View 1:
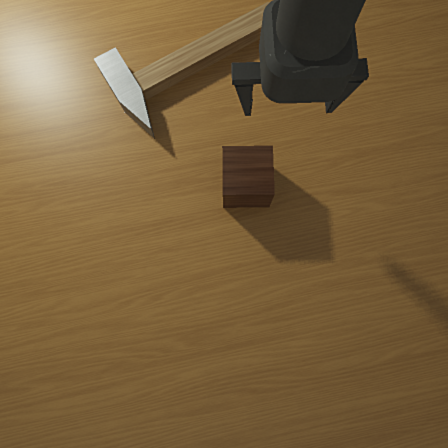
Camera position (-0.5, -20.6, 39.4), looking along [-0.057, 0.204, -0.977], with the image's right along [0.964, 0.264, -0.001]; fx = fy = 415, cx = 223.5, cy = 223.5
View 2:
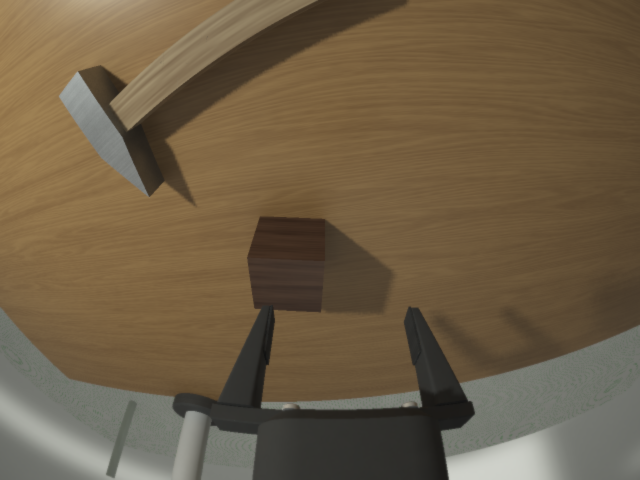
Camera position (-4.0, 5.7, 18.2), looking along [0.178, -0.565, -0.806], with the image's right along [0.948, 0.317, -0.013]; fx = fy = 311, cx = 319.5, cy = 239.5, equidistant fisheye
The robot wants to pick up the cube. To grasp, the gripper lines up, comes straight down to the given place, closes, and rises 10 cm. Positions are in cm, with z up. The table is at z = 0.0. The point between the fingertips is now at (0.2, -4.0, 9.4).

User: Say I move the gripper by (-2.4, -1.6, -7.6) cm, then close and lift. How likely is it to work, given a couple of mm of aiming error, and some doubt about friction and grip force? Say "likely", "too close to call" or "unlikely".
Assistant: too close to call

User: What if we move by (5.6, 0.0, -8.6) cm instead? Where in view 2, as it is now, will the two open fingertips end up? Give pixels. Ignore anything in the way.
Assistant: (369, 234) and (448, 236)

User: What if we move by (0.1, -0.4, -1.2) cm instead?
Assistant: (277, 300) and (399, 301)
